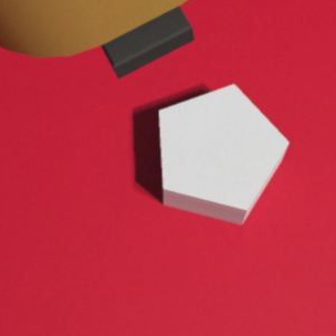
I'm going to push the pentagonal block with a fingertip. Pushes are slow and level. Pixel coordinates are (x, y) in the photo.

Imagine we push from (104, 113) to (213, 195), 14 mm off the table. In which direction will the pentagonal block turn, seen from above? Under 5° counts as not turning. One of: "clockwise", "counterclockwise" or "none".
counterclockwise
